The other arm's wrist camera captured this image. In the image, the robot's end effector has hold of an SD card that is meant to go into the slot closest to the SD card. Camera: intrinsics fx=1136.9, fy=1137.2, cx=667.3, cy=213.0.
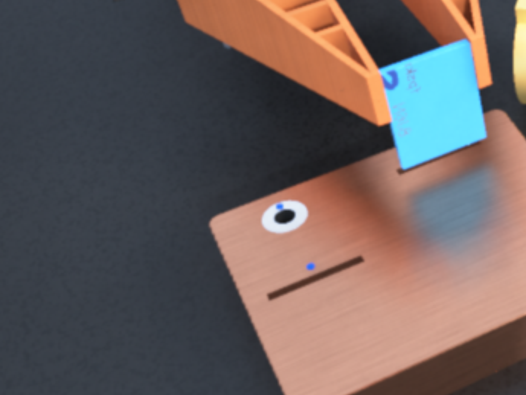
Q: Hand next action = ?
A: Shift the SD card 1 mm left and 4 mm to the far side. Then slide it straight in.

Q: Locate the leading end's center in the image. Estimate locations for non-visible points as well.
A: (443, 151)

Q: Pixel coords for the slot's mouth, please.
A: (439, 156)

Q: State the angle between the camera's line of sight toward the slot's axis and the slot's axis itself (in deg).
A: 48°

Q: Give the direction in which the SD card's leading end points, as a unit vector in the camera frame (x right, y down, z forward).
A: [0.02, 0.70, 0.72]

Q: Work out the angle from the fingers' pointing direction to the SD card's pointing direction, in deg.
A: 90°

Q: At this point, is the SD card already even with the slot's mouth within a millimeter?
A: No

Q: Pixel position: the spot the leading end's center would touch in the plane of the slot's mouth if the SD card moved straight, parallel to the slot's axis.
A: (446, 165)

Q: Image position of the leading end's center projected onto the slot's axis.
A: (436, 142)
